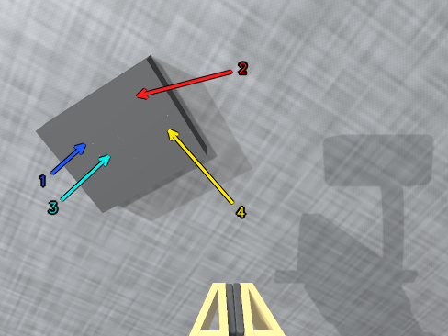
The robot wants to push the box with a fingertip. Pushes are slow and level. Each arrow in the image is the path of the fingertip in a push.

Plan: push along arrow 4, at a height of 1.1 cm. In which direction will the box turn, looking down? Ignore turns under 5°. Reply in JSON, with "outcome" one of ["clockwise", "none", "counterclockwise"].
{"outcome": "counterclockwise"}
